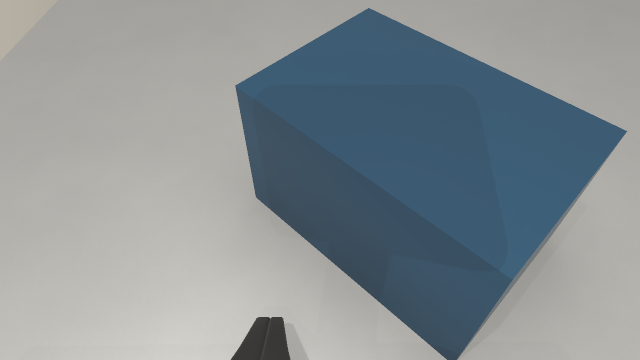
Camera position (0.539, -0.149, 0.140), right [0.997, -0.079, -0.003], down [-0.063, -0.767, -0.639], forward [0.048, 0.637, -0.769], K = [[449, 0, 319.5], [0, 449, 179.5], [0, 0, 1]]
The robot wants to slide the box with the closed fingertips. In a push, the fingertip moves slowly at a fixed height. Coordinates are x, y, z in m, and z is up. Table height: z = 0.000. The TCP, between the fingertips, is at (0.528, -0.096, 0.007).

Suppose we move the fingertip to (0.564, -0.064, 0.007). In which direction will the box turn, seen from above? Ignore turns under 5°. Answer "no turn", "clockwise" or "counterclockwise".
no turn

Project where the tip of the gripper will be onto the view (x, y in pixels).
(371, 230)
